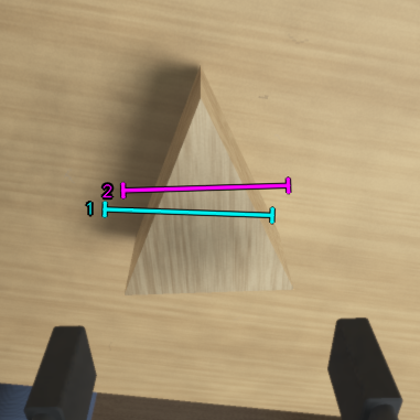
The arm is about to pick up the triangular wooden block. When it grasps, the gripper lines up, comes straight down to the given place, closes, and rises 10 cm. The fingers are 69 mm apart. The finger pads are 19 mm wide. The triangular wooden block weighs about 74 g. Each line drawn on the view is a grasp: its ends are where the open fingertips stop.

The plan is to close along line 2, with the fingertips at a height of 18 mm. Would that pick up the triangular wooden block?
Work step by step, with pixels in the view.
Open fingertips: [123, 190] and [288, 185]
Way in: clear.
The fingers overlap it by 25 mm from their tips.
Width at the pads: 47 mm
Once gripped, the pads press on it about 25° from head-on.
Weight: about 74 g
Center of mass: [205, 210], 8 mm horizontally from the middle of where it's gripped
The pads can hold that.
Answer: Yes.
